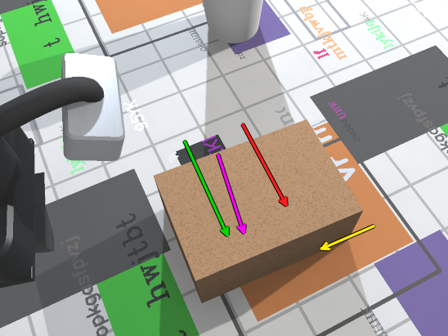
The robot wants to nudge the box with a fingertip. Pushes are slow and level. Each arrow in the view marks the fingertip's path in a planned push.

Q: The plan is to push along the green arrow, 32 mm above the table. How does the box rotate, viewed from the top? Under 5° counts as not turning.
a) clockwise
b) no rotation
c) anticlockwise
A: c
